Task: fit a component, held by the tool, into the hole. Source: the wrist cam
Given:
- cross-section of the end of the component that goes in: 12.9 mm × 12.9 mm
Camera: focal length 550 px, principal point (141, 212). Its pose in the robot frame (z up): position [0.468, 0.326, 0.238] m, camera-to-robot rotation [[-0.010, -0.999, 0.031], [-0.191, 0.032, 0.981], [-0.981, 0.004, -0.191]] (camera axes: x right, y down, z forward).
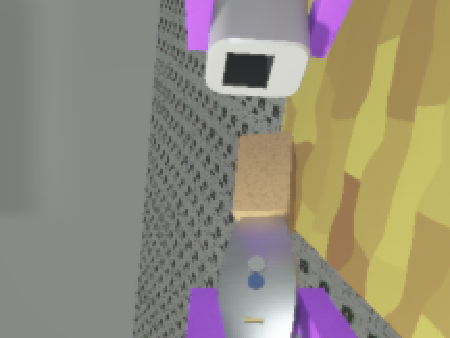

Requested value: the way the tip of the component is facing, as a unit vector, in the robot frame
[0.90, 0.37, -0.24]
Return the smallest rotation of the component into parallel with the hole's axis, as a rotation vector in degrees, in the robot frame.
[2, -2, 3]
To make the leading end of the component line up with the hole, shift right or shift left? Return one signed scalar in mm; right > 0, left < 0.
-5.8
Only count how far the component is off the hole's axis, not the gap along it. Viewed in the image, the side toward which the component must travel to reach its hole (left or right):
Left
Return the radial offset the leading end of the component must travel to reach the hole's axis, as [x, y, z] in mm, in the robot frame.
[0.4, 1.7, 5.6]
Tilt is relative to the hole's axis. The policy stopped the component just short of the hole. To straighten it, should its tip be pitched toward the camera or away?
Its tip should be pitched away from the camera.
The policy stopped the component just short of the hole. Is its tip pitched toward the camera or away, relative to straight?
Its tip is pitched toward the camera.
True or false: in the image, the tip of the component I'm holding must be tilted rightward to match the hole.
False
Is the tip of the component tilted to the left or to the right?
The tip is tilted to the right.
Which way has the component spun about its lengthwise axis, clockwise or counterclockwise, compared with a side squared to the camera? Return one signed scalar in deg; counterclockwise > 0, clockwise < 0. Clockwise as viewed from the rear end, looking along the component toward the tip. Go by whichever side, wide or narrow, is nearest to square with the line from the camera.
+10
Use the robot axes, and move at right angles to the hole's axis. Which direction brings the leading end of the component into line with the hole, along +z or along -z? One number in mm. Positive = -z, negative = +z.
-5.6
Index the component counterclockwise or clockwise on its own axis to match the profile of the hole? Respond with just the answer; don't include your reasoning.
Clockwise
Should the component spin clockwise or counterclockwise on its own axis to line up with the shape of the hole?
Clockwise
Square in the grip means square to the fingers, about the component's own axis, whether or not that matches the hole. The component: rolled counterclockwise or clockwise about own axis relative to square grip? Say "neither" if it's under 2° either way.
Counterclockwise
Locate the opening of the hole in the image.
(247, 70)
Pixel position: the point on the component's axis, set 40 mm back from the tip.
(259, 293)
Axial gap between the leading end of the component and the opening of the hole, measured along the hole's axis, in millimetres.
26.1 mm
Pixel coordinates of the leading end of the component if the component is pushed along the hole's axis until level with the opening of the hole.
(268, 71)
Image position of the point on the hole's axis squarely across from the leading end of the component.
(245, 145)
